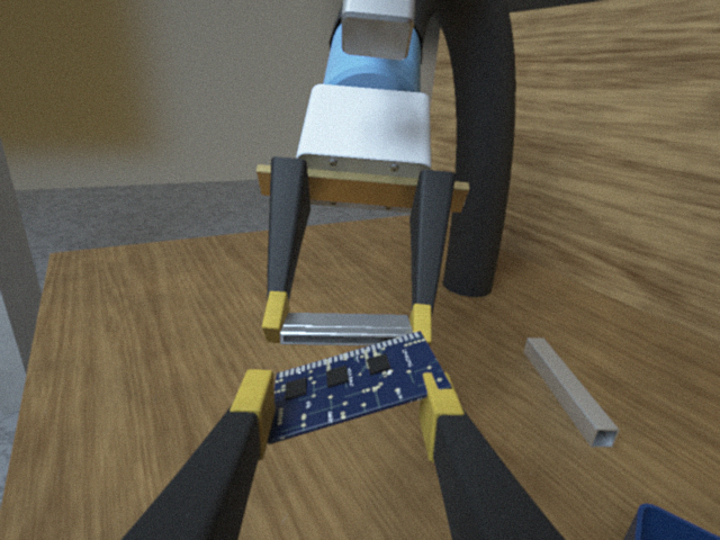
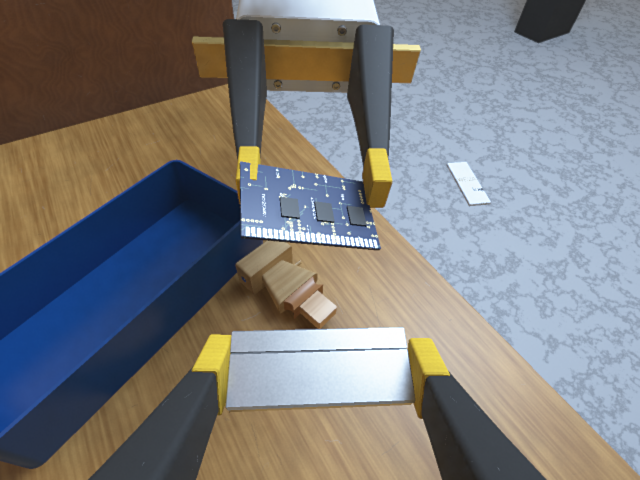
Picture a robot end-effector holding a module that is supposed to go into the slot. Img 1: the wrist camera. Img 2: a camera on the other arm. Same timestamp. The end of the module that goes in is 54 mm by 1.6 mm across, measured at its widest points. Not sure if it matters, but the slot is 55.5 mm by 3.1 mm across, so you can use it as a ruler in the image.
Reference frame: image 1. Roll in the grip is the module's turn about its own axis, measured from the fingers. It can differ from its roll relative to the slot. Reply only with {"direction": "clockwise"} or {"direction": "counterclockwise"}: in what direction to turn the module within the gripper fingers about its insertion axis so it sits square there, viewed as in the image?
{"direction": "clockwise"}
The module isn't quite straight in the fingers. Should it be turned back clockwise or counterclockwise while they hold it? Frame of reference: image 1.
It should be turned back clockwise, 17 degrees.
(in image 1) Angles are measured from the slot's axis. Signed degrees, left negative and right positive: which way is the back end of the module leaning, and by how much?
+5°
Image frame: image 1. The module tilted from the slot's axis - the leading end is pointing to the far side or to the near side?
near side
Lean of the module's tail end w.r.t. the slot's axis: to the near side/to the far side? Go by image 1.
far side
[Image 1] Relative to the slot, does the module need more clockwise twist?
Yes.
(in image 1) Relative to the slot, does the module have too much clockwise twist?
No.
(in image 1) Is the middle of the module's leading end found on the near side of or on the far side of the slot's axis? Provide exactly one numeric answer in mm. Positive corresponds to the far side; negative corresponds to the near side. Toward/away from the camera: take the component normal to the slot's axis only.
-9
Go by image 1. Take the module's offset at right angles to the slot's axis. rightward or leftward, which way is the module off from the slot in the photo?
rightward
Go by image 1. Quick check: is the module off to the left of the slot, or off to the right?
It's off to the right.
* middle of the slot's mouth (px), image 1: (347, 340)
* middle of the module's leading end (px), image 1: (349, 353)
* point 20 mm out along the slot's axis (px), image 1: (347, 362)
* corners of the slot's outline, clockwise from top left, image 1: (283, 335), (411, 337), (411, 344), (283, 342)
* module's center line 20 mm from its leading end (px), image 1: (354, 384)
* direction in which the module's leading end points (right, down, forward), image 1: [-0.11, -0.30, 0.95]
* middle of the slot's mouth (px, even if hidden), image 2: (318, 331)
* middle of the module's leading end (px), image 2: (315, 244)
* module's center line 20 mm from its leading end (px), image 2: (309, 201)
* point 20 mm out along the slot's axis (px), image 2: (316, 278)
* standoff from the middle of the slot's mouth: 30 mm
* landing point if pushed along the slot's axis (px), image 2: (319, 322)
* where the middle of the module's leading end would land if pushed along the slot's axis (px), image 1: (349, 321)
